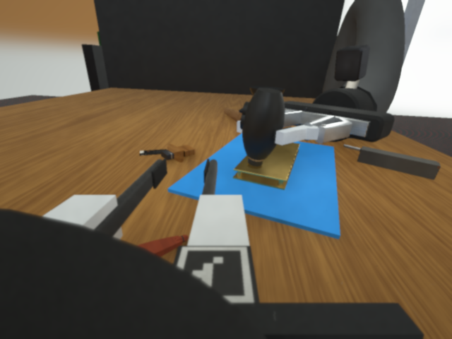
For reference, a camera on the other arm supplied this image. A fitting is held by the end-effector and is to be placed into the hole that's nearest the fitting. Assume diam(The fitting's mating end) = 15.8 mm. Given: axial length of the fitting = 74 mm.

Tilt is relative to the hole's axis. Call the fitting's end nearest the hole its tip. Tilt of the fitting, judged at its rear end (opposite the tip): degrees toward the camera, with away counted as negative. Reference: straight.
4°
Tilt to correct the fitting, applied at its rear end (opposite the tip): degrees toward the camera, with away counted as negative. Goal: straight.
-4°
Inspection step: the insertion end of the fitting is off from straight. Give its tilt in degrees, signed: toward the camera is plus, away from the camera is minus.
-4°
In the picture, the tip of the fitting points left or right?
left
